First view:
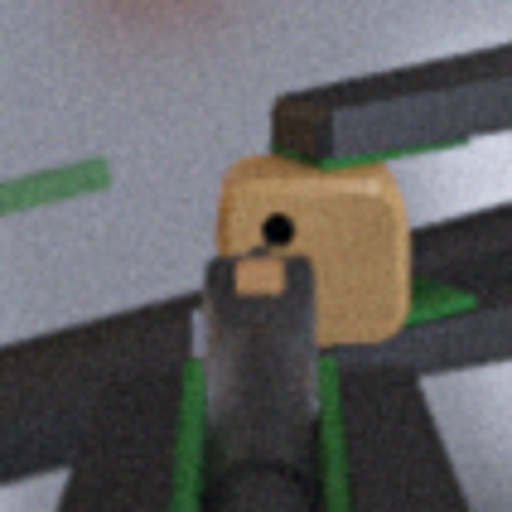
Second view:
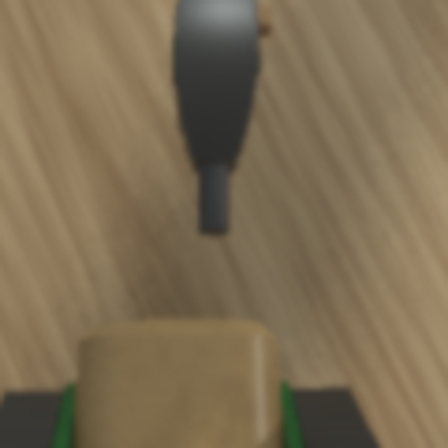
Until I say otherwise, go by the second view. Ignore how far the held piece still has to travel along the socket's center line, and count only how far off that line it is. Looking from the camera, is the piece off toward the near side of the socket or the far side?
Far side
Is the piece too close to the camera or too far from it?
Too far
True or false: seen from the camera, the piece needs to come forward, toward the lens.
True
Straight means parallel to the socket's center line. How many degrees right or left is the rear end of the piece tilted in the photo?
2° right.
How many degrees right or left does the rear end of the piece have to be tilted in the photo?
2° left.
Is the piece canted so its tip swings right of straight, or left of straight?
Left
